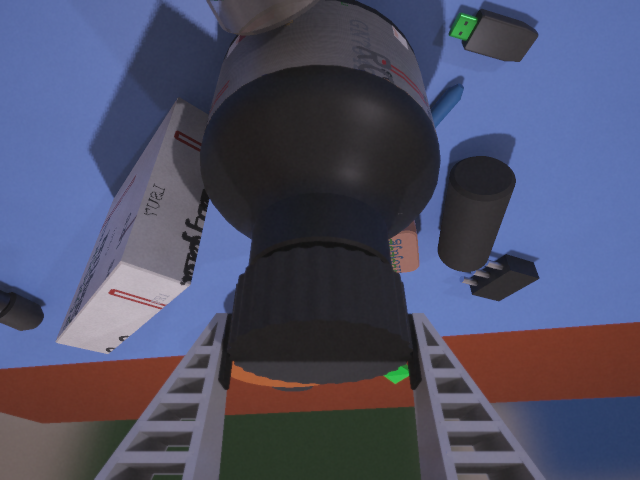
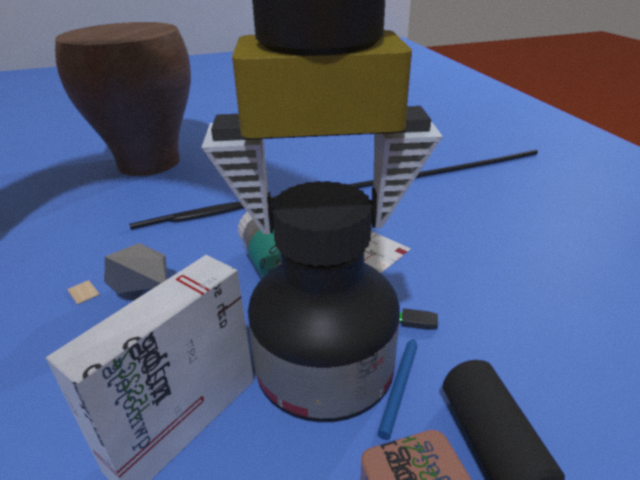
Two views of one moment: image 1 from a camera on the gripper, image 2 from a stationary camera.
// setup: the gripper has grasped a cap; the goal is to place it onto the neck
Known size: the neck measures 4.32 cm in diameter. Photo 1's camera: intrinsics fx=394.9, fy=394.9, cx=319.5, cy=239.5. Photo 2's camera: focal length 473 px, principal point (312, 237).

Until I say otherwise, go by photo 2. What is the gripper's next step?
It's lined up and straight, so slide it straight on.
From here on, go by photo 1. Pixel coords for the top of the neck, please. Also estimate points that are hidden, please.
(319, 281)
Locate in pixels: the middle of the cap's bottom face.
(319, 293)
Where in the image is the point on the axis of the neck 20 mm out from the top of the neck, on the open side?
(319, 346)
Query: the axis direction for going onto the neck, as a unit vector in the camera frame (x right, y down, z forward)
[0.00, -0.81, 0.58]
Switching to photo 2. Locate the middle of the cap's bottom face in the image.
(322, 237)
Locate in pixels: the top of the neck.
(322, 243)
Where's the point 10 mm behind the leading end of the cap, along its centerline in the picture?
(322, 220)
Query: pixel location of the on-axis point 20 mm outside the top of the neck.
(321, 209)
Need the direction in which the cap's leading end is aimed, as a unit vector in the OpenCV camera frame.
[0.03, 0.83, 0.55]
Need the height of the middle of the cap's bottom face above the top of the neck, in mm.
3.9
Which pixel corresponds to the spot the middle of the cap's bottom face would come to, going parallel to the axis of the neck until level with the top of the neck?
(322, 243)
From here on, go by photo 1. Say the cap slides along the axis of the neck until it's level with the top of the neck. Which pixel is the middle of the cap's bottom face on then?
(320, 281)
